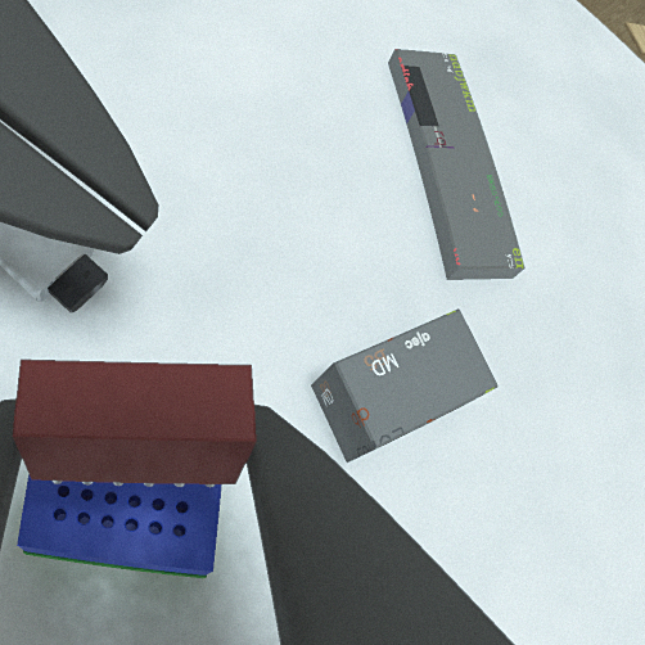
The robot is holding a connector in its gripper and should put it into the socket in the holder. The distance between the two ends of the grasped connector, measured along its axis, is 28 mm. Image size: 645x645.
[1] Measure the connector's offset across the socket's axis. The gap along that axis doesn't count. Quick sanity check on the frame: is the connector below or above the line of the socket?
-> Above

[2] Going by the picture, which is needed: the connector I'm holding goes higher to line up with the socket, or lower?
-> lower

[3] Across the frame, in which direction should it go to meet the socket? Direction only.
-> left

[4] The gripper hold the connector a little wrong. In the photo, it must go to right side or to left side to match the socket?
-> Left side

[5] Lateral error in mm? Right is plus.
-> 2 mm

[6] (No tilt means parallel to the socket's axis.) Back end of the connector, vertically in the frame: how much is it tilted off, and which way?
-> 6°, up

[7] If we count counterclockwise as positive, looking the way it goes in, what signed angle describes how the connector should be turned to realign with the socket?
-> -6°

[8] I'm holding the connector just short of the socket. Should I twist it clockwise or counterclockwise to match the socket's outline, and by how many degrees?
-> Clockwise, 6 degrees.
